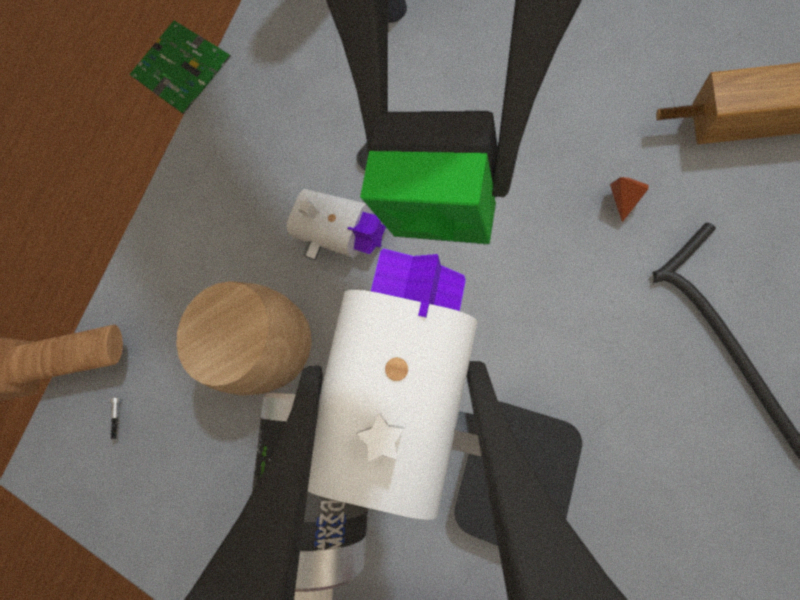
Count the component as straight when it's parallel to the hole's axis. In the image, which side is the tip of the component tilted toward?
Right

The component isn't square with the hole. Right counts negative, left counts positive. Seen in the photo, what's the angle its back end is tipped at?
2.1°

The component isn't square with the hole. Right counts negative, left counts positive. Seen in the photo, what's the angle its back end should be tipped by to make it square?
-2.1°

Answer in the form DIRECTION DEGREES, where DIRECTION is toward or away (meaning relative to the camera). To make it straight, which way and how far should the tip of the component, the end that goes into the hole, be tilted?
toward 4.3

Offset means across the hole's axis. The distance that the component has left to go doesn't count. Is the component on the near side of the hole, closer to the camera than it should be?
Yes

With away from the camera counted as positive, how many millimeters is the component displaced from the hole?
-4 mm

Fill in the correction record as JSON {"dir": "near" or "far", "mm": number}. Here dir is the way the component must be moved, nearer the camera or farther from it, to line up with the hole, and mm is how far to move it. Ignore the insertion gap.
{"dir": "far", "mm": 4}

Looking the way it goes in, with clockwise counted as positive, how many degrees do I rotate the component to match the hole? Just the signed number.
-17.0

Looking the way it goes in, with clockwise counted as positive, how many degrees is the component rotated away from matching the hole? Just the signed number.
+17.0
